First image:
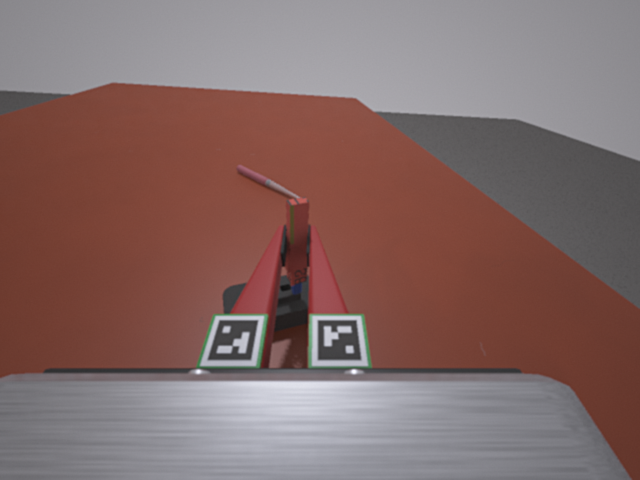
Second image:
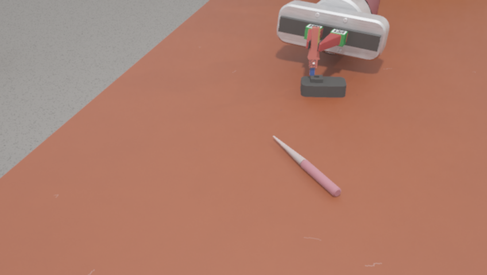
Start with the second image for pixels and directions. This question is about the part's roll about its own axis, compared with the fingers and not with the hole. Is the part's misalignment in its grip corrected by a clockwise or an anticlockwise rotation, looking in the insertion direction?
Clockwise
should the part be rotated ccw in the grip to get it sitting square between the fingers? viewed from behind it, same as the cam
no
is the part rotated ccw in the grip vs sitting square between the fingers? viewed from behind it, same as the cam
yes
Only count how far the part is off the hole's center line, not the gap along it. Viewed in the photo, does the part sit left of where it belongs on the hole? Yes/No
Yes
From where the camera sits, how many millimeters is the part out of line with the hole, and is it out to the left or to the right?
5.3 mm, to the left
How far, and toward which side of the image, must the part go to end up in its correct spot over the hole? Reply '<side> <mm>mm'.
right 5.3mm
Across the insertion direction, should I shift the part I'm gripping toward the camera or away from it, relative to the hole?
I should shift it toward the camera.
